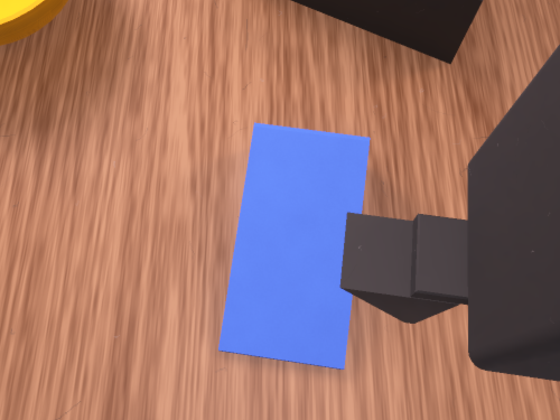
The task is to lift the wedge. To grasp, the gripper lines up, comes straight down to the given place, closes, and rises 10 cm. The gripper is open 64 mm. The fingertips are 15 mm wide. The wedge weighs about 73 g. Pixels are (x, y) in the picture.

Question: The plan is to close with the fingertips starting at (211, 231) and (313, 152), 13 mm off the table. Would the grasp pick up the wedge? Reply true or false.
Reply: false
